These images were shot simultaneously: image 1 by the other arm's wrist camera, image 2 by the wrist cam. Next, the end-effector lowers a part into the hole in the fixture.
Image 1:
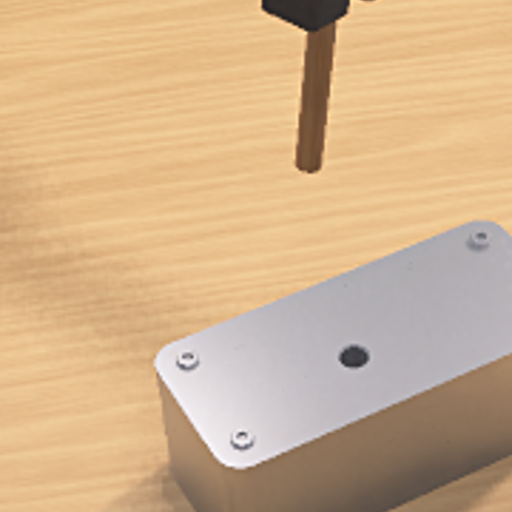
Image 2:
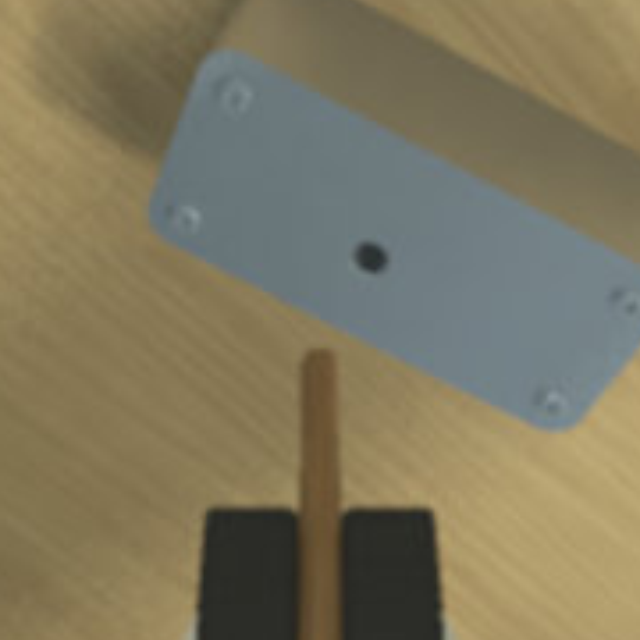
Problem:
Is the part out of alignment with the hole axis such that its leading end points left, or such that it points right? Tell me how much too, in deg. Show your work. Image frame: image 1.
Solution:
Leading end at (308, 165)
20 mm back along its center line: (319, 46)
If it were straight, that would be at (304, 59)
The difference has a component of 15.5 px right
At about 6.73 px/mm, that's 15.5 / 6.73 = 2.3 mm
Its rear end leans asin(2.3 / 20) = 7° that way, so its leading end points left
Answer: Left, 7°
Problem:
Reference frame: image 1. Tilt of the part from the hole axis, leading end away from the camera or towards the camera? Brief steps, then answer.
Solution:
If it were straight, the part would be seen about 49° from end-on
It's seen about 59° from end-on
Its rear end leans 59 - 49 = 10° away from the camera, so its leading end points towards the camera
Answer: Towards
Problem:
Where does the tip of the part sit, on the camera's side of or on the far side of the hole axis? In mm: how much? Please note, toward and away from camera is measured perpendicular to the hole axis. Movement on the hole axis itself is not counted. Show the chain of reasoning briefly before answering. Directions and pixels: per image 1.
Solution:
Image 1: leading end at (308, 165), hole at (353, 356)
Image 2: leading end at (320, 363), hole at (368, 259)
Let g be the gap along the axis, d the offset away from image 1's camera, and s the offset to the right in image 1
s ≈ -6.8 mm
In image 1 it looks 29.7 mm out along the axis: 0.68 g + 0.73 d + 0.01 s = 29.7
In image 2 it looks 12.8 mm out along the axis: 0.55 g - 0.66 d + 0.51 s = 12.8
Solving: g = 37.1 mm, d = 6.2 mm
Answer: Far side, 6.2 mm
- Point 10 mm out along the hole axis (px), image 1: (353, 315)
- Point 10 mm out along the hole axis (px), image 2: (355, 299)
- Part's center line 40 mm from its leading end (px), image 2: (320, 614)
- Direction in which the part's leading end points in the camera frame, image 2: [0.00, -0.72, 0.69]
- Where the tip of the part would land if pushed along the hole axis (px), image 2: (376, 200)
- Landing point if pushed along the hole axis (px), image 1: (314, 330)
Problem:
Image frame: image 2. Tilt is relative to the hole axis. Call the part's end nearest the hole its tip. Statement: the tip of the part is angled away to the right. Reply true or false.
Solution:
false
